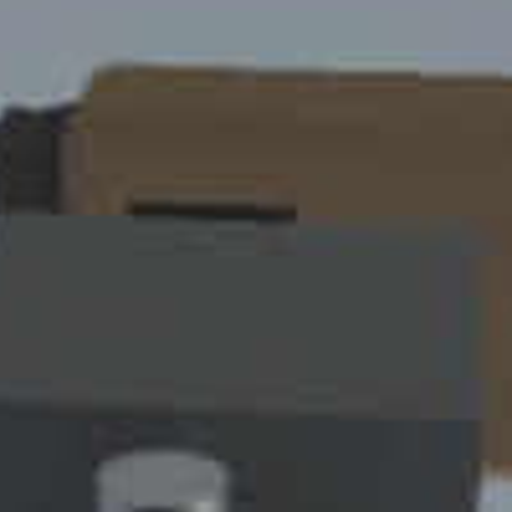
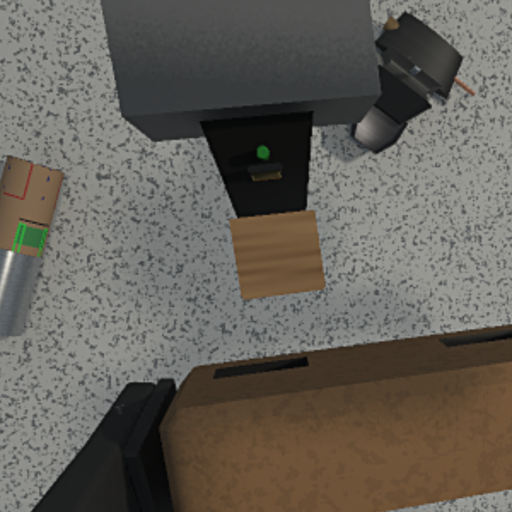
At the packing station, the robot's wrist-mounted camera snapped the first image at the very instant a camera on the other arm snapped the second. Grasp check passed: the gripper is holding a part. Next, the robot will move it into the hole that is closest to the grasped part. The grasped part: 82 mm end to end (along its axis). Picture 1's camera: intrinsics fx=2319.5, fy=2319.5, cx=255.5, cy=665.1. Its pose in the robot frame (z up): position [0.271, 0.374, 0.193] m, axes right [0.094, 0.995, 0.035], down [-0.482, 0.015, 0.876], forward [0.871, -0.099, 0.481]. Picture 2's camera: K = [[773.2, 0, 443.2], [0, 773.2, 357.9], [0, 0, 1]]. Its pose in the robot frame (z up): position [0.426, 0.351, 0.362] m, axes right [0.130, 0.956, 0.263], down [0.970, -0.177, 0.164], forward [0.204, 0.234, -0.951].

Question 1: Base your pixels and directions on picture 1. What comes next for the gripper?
Shift the part 4 mm to the left and 1 mm further from the camera. Then push it straight in.
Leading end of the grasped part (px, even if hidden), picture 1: [260, 287]
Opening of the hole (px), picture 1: [211, 248]
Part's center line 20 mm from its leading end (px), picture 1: [239, 381]
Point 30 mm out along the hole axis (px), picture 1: [177, 398]
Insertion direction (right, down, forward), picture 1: [0.06, -0.50, 0.87]
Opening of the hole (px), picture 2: [261, 367]
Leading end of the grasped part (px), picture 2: [284, 293]
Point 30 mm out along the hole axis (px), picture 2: [229, 148]
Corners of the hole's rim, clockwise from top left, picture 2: [215, 368], [306, 356], [309, 366], [212, 379]
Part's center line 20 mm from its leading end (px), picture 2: [261, 147]
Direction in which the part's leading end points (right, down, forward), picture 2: [0.12, 0.98, 0.18]
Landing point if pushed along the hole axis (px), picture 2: [293, 362]
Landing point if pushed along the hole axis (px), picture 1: [267, 242]
